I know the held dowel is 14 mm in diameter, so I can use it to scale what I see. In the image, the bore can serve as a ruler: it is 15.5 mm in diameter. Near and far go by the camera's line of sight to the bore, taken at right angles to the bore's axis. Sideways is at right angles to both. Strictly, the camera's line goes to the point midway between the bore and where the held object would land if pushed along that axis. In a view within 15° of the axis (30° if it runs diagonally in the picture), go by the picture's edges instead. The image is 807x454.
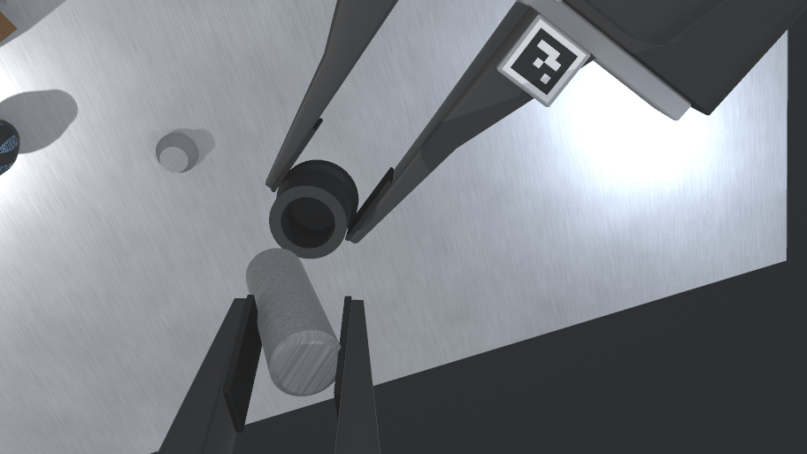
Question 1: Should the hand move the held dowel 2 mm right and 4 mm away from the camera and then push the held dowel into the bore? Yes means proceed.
No. That move goes the wrong way. Tilt the held dowel's tail end 17° left and 9° away from the camera, pivoting on its tip. Shift the held dowel 2 mm right and 4 mm toward the camera. Then guide it straight in.
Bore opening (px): (307, 223)
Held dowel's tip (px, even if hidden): (274, 272)
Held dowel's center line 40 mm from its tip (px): (304, 356)
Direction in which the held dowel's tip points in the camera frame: [-0.31, -0.33, 0.89]
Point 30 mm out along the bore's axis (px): (288, 266)
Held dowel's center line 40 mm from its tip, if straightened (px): (230, 362)
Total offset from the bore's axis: 4 mm
